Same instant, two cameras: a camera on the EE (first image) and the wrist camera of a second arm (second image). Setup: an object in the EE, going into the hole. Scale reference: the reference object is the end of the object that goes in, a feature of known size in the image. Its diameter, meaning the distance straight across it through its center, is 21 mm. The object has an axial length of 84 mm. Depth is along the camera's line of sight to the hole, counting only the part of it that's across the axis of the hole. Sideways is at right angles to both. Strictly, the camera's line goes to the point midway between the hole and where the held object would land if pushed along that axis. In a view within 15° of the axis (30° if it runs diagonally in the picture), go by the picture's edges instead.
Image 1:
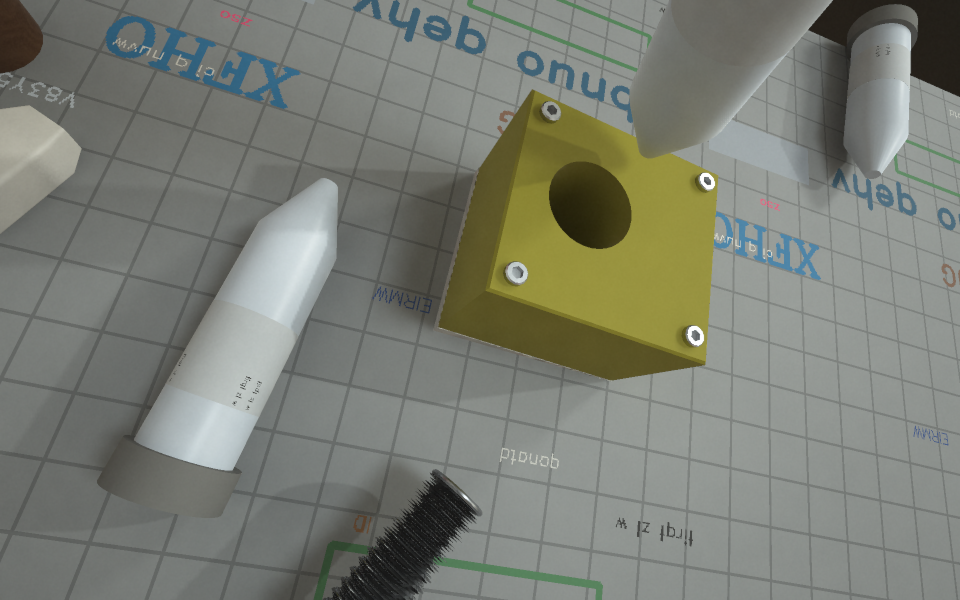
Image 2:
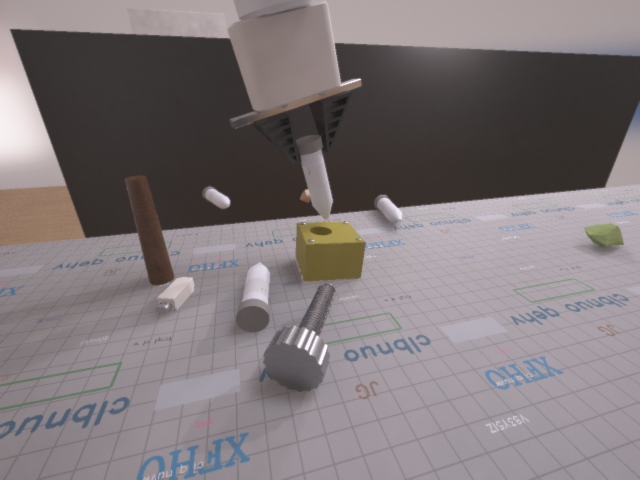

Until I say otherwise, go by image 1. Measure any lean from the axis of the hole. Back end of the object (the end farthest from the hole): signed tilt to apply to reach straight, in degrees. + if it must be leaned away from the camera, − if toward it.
16°
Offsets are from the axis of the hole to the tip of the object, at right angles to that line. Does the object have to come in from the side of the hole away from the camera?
Yes
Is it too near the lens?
No
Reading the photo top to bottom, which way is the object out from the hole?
Toward the top
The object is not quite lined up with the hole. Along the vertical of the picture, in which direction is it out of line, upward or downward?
Upward
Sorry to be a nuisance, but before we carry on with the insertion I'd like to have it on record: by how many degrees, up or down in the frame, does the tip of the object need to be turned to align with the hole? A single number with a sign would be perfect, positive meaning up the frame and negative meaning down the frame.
+11°
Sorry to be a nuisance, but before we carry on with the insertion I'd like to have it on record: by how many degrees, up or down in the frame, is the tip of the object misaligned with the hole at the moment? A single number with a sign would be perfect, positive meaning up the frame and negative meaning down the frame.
-11°
